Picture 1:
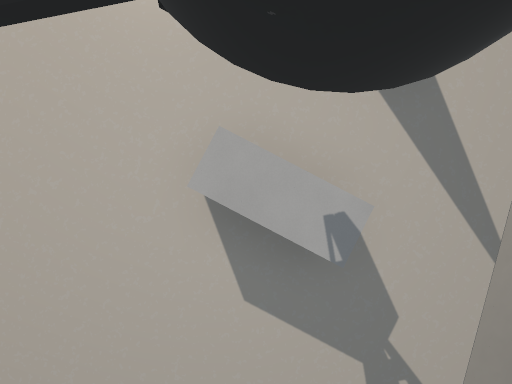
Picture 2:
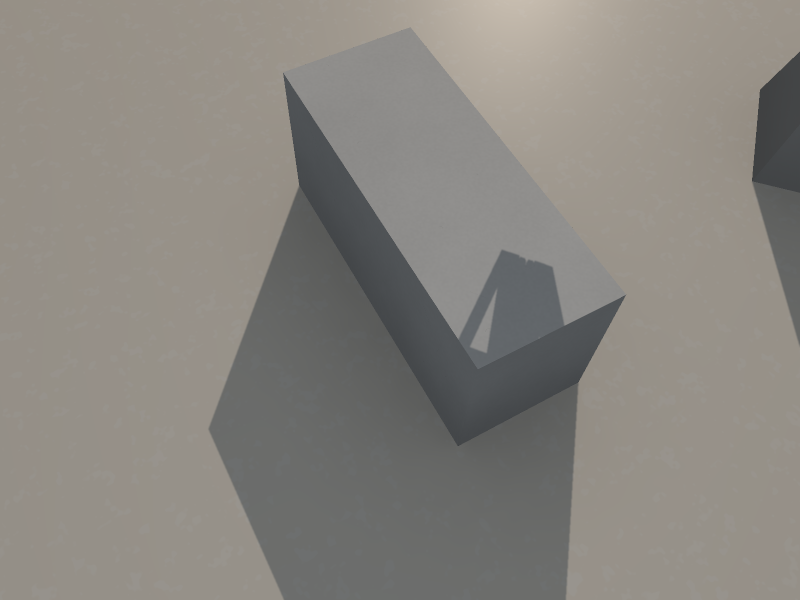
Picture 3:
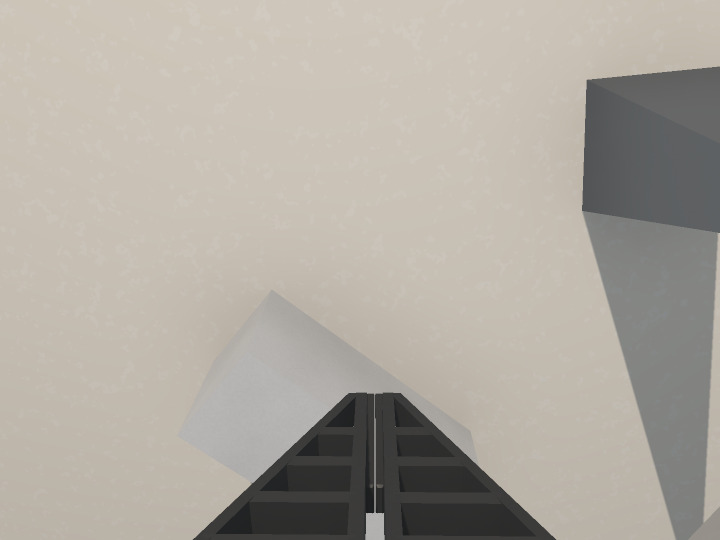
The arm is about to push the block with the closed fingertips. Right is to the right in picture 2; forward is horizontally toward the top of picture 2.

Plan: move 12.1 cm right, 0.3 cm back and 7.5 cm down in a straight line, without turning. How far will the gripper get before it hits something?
About 8.4 cm
